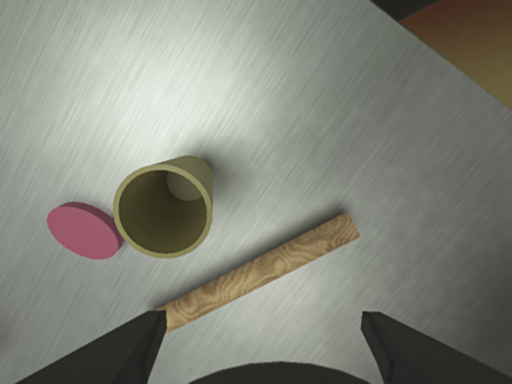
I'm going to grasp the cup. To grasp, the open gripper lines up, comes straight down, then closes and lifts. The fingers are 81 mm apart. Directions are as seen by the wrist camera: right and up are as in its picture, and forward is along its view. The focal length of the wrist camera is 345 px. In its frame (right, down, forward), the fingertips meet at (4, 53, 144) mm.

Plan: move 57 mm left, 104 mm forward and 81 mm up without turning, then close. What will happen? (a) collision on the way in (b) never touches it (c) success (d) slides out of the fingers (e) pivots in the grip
d

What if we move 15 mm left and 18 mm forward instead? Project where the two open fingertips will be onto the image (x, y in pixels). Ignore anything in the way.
(145, 304) and (318, 305)

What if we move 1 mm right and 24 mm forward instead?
(182, 300) and (348, 301)

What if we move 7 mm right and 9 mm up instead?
(184, 296) and (377, 297)

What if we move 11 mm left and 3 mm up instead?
(140, 311) and (334, 312)

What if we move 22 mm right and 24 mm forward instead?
(226, 300) and (391, 301)
